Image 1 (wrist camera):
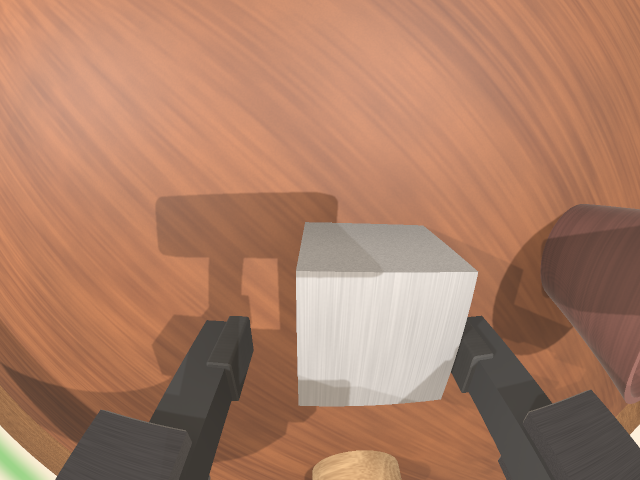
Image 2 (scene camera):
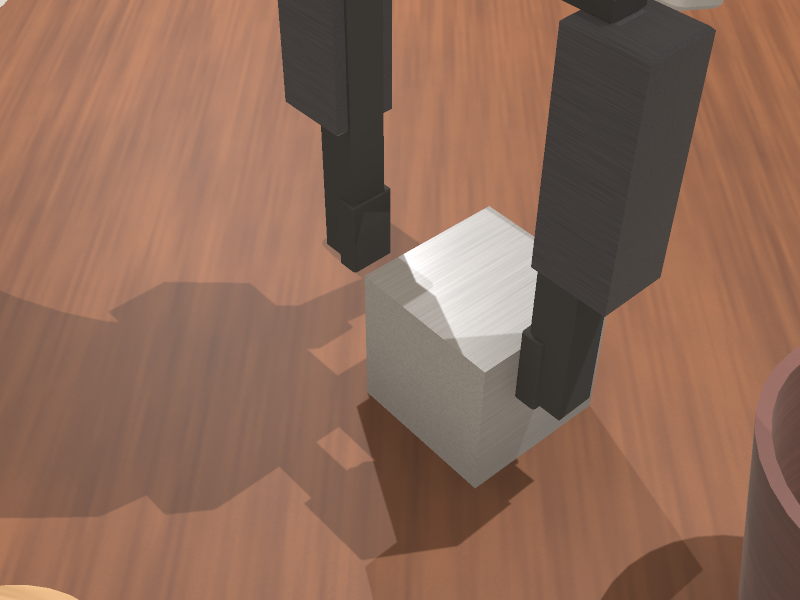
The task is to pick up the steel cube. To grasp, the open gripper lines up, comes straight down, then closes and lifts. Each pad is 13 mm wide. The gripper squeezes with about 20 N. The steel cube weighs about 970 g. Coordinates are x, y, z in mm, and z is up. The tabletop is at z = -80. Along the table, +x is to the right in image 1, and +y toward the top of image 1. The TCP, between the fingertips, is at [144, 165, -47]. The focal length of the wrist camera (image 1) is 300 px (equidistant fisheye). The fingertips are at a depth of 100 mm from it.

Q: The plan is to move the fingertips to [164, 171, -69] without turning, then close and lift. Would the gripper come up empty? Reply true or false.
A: true

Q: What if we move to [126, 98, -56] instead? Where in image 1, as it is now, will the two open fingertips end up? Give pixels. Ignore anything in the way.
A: [238, 426] and [372, 428]

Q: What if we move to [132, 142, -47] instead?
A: [230, 379] and [401, 379]
